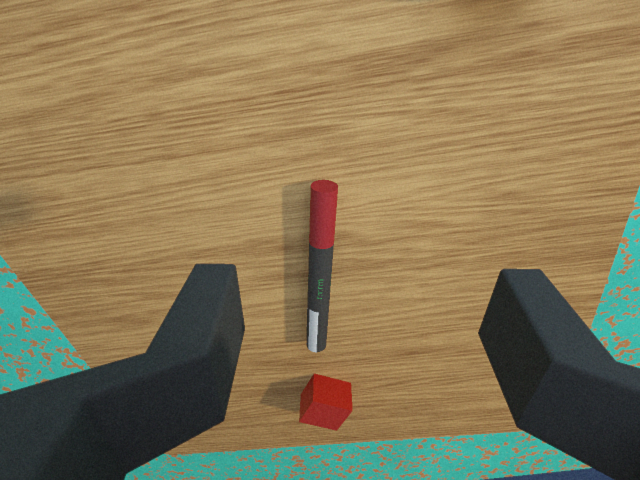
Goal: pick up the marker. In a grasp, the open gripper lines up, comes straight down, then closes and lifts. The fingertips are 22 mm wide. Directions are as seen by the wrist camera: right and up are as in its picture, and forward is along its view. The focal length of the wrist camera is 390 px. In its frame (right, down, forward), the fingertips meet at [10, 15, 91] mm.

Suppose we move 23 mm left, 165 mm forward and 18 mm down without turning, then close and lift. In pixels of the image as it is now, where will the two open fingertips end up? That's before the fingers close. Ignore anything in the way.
[256, 289] and [344, 290]

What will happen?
The fingers miss it, and close on air.
